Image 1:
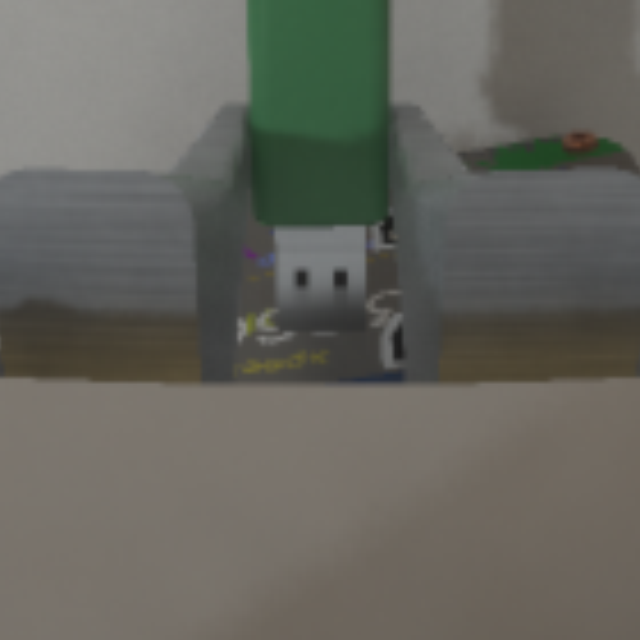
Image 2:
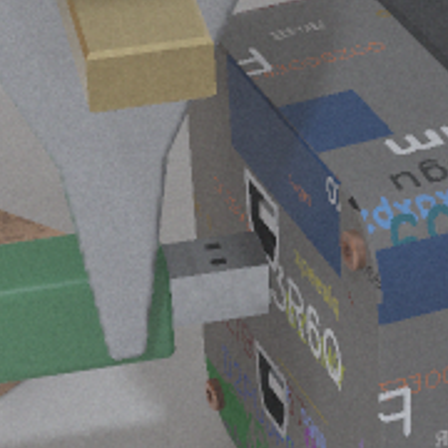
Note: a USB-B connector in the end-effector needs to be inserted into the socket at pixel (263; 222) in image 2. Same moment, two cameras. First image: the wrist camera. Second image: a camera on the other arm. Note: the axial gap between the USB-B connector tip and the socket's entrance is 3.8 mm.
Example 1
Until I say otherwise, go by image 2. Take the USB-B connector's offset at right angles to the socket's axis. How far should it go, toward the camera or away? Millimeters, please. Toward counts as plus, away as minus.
-8.6 mm

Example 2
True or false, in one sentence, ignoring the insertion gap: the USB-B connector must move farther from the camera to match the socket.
True, it must move farther from the camera.

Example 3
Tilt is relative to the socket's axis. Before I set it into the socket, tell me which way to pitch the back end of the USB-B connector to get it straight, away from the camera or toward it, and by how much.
Toward the camera by 8°

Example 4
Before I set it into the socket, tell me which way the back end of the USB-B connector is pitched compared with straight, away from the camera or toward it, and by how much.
Away from the camera by 8°

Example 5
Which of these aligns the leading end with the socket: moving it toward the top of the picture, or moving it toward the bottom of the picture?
up

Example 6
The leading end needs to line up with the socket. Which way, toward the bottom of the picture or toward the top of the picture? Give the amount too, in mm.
up, 5.9 mm

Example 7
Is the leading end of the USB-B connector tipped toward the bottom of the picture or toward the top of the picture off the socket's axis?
down

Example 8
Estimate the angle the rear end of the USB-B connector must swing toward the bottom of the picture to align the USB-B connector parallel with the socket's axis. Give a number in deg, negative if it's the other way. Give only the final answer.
5
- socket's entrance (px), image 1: (436, 332)
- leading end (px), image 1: (321, 313)
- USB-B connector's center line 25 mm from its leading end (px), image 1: (319, 59)
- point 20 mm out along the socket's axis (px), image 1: (404, 139)
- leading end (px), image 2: (264, 274)
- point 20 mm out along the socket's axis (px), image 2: (106, 261)
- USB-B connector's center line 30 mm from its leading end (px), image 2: (12, 312)
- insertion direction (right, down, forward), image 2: [0.94, -0.26, 0.20]
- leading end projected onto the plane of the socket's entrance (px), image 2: (295, 266)
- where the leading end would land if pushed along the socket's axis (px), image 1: (328, 348)

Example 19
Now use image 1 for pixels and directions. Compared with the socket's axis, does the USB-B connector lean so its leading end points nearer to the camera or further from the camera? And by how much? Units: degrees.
further, 1°
